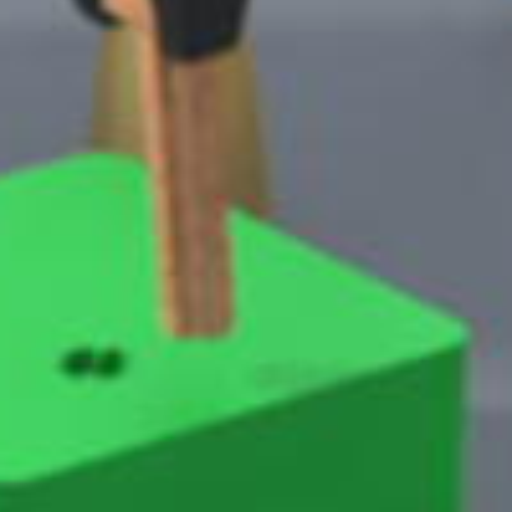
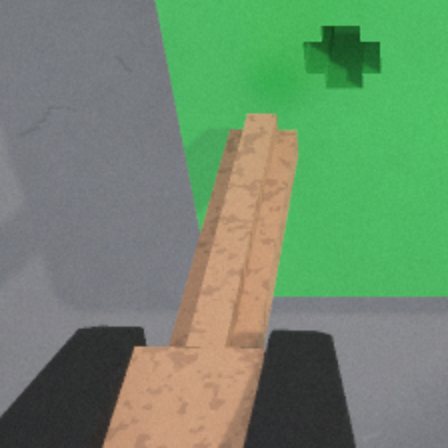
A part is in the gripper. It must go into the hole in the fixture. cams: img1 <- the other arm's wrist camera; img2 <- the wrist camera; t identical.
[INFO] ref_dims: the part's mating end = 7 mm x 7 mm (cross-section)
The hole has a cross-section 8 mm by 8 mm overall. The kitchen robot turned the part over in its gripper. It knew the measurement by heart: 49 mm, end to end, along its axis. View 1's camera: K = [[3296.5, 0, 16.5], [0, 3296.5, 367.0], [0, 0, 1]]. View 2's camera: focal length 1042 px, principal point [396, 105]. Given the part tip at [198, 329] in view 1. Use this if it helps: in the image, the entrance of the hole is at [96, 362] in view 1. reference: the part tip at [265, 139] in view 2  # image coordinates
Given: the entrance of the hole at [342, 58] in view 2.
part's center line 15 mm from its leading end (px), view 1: [187, 194]
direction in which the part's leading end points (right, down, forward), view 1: [0.09, 0.90, 0.43]
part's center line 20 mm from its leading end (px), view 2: [235, 266]
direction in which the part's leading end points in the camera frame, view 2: [0.03, -0.54, 0.84]
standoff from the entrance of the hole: 5 mm
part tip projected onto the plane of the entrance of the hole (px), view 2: [270, 112]
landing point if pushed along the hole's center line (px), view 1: [198, 372]
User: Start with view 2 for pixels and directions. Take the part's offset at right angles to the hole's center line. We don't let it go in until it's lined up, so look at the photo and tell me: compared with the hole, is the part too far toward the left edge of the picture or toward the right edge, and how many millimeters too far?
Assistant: Toward the left edge, 7 mm
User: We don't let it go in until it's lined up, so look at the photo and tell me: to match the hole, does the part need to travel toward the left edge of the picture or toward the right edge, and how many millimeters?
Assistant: Toward the right edge, 7 mm
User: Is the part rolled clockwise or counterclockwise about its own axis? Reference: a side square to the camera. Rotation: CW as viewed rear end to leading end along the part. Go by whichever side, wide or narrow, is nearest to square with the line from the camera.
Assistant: counterclockwise
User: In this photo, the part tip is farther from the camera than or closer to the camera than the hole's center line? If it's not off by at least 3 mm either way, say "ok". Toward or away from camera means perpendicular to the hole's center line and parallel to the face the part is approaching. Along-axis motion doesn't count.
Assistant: farther
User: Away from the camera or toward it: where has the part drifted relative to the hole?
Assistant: Away from it
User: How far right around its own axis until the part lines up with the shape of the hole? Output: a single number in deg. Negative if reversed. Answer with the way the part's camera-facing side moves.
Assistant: -1
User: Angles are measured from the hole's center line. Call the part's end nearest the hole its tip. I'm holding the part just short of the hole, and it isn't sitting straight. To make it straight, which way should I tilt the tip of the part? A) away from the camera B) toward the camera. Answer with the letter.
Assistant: B
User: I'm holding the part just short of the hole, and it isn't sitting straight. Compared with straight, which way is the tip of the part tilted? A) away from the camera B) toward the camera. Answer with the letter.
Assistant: A
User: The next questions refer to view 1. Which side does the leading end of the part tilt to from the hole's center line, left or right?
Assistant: right
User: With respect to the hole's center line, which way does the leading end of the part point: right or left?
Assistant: right
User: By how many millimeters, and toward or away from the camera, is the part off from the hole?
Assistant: 3 mm toward the camera.
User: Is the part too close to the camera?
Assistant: Yes.
